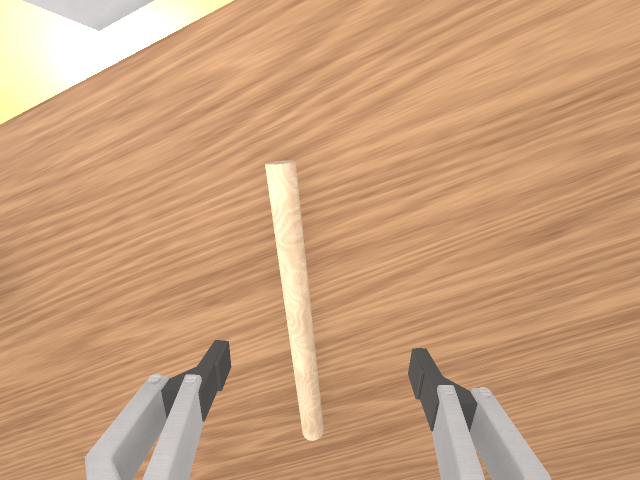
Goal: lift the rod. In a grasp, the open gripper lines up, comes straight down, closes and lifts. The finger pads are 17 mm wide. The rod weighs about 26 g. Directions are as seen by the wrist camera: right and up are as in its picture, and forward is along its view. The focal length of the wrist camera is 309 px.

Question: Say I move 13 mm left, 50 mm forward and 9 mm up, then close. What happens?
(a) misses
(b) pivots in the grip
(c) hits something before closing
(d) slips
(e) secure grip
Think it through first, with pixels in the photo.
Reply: Open fingertips: (232, 313) and (368, 318)
Their height above the table: 3 mm
Way in: clear.
The fingers overlap it by 13 mm from their tips.
Width at the pads: 17 mm
Once gripped, the pads press on it head-on.
Weight: about 26 g
Center of mass: (299, 320), 0 mm horizontally from the middle of where it's gripped
The pads can hold that.
Answer: e

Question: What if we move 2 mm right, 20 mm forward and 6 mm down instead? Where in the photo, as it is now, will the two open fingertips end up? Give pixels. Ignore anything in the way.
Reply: (243, 351) and (402, 358)

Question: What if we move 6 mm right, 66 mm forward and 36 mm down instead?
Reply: (265, 370) and (392, 375)

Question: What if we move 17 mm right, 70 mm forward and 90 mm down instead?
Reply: (281, 441) and (405, 446)

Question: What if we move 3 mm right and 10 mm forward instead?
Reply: (241, 346) and (409, 353)
